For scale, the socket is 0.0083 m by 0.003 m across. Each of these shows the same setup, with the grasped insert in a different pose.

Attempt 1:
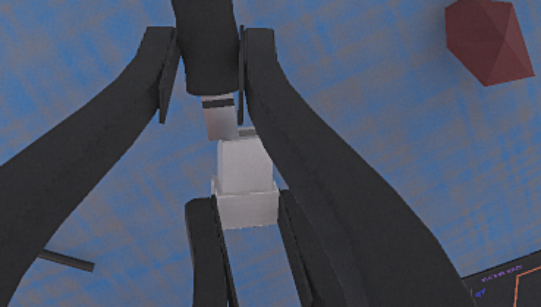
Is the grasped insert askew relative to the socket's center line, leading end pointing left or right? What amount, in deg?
right, 8.3 degrees
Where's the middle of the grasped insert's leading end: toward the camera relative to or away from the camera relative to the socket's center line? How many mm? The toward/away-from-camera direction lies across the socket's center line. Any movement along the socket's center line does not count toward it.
toward, 3 mm
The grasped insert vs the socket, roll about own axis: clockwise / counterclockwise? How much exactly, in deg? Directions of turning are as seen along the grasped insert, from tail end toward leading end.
clockwise, 12.4 degrees
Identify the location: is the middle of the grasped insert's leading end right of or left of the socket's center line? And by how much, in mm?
left, 5 mm
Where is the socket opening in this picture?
[245, 133]

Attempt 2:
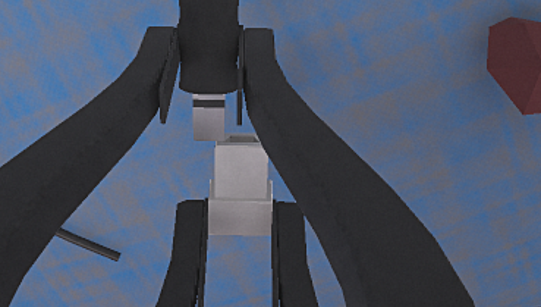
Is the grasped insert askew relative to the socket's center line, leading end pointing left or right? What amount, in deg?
0.0 degrees
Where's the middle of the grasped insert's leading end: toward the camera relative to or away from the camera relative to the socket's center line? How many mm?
0 mm
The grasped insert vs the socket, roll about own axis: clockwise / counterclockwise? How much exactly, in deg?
0.0 degrees
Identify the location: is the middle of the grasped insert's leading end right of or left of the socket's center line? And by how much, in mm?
left, 7 mm
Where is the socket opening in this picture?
[241, 139]
